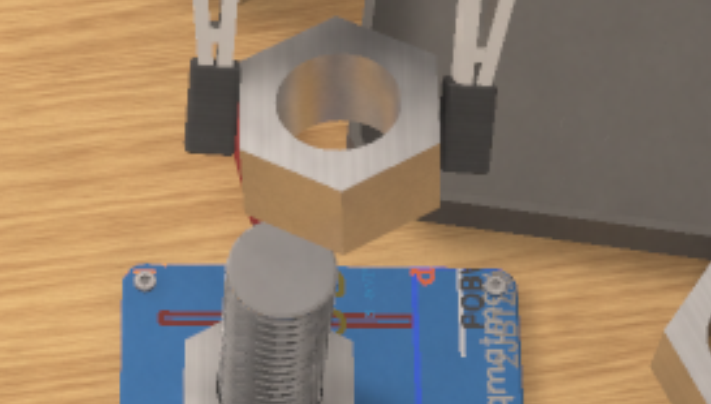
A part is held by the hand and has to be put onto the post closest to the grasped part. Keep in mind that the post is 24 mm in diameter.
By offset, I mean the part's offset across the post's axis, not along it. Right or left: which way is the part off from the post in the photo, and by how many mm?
Right, 9.4 mm
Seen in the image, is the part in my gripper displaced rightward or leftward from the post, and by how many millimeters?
Rightward, 9.4 mm
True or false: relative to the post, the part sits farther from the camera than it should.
True
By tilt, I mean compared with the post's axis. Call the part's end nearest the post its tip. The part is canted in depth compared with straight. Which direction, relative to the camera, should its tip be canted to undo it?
Away from the camera
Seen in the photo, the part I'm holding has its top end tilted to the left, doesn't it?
Yes
